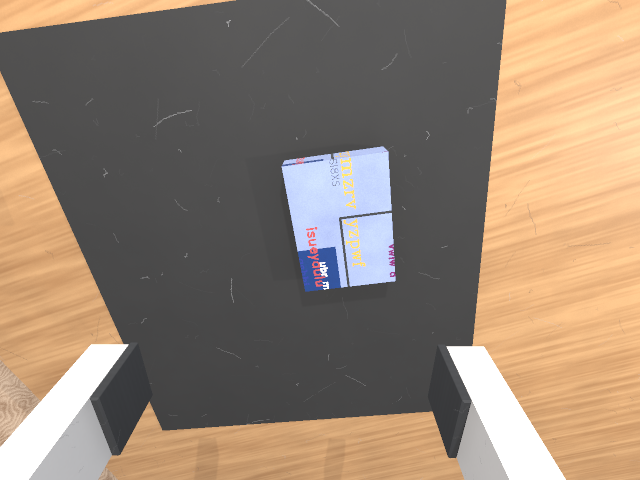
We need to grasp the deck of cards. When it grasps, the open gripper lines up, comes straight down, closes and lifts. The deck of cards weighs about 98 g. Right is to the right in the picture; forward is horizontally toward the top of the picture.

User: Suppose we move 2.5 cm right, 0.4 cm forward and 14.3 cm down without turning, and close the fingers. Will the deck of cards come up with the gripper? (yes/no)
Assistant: yes

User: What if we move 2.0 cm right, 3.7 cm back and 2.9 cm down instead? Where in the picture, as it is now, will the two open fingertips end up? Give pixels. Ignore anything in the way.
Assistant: (241, 382) and (447, 384)

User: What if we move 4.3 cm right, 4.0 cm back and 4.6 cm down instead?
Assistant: (296, 358) and (481, 359)

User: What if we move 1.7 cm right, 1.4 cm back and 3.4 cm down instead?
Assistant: (231, 332) and (444, 333)

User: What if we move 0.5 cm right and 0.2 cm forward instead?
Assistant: (161, 364) and (448, 366)

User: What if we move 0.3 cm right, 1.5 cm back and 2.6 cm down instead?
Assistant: (193, 347) and (416, 348)

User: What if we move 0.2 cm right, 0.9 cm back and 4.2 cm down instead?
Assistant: (200, 312) and (405, 313)

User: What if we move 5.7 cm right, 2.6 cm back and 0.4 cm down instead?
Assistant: (325, 415) and (578, 417)
